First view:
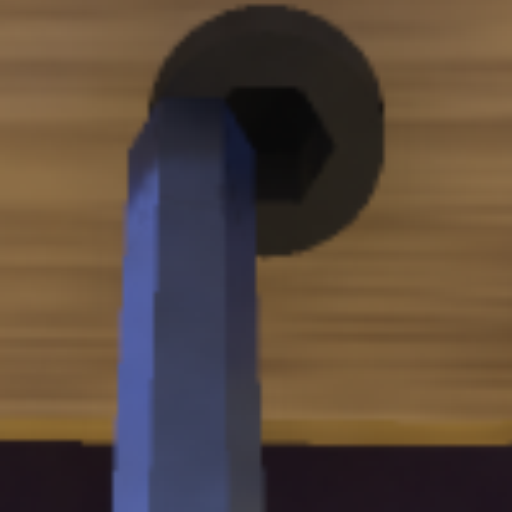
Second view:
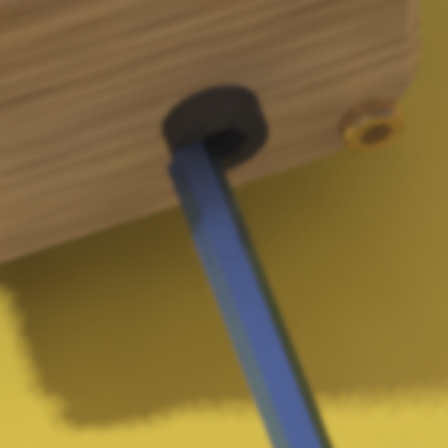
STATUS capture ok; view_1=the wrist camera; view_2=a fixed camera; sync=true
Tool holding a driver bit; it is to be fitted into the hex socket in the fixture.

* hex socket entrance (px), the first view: (266, 145)
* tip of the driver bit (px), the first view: (191, 147)
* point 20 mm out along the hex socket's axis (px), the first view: (269, 353)
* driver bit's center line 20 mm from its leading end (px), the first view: (189, 349)
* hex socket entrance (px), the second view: (221, 145)
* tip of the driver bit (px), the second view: (190, 156)
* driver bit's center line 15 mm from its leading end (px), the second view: (248, 305)
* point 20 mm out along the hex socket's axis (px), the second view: (298, 346)
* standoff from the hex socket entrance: 0 mm
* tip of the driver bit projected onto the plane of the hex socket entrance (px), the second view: (190, 155)
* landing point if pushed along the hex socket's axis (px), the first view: (191, 145)
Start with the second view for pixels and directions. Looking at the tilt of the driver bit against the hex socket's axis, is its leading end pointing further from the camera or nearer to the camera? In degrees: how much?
further, 0.5°
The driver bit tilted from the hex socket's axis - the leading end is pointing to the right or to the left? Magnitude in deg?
left, 0.5°
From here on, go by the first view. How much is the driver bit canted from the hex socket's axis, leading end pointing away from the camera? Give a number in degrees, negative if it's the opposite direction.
0.6
